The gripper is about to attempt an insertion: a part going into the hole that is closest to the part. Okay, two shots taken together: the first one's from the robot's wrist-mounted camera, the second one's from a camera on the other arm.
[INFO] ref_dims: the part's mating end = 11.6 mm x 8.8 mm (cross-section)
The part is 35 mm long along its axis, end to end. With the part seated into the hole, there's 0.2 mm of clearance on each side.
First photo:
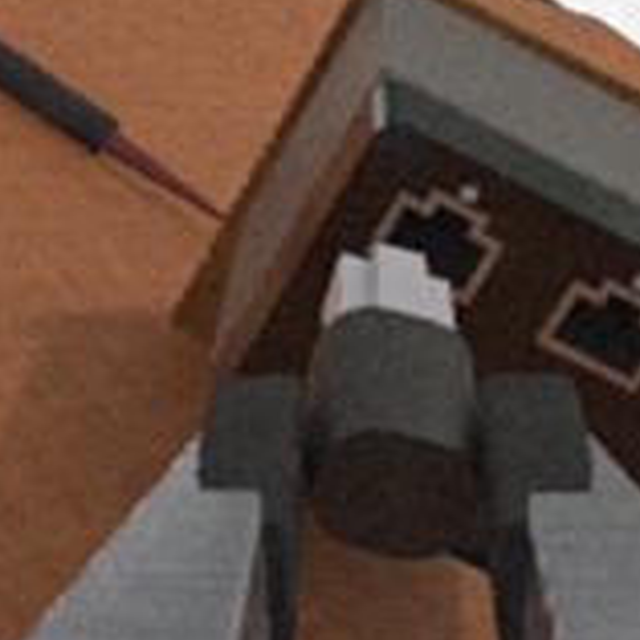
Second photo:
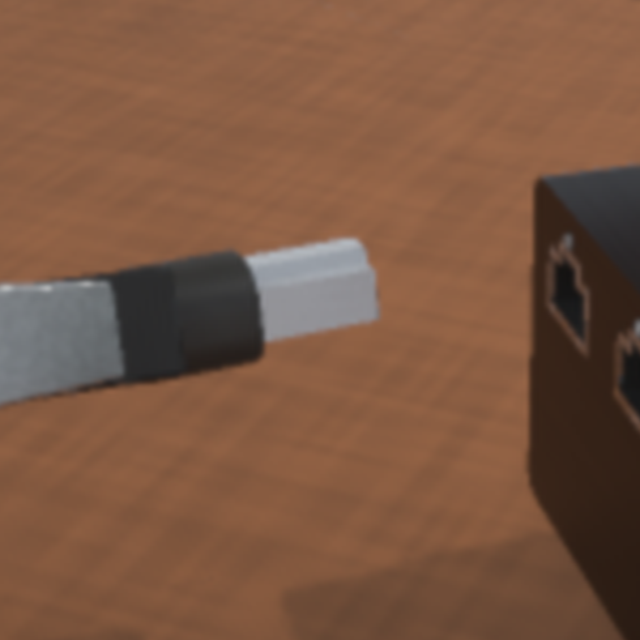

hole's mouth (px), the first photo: [434, 248]
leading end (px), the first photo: [385, 294]
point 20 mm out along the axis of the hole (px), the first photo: [441, 324]
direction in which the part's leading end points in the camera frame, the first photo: [0.05, -0.34, 0.94]
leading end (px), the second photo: [364, 282]
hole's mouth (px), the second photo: [568, 299]
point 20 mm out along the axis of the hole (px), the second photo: [419, 322]
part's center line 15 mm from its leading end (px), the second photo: [249, 304]
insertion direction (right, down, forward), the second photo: [0.92, -0.13, 0.36]
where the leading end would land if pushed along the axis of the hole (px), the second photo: [547, 256]
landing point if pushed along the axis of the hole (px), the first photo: [384, 204]
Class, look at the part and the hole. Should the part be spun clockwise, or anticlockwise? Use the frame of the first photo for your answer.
clockwise
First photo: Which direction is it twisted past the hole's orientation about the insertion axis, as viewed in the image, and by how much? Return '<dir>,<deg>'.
counterclockwise,12.4
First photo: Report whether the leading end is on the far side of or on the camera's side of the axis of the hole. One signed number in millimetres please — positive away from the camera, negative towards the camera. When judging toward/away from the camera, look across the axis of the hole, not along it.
-6.2
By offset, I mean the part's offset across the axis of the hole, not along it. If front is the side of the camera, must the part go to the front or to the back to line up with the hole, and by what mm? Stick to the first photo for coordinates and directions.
To the back, 6.2 mm.
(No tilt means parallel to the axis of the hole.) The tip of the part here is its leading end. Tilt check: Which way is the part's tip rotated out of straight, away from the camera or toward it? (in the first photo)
The tip is rotated 2.6° toward the camera.
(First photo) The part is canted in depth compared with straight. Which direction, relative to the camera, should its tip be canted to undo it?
Away from the camera
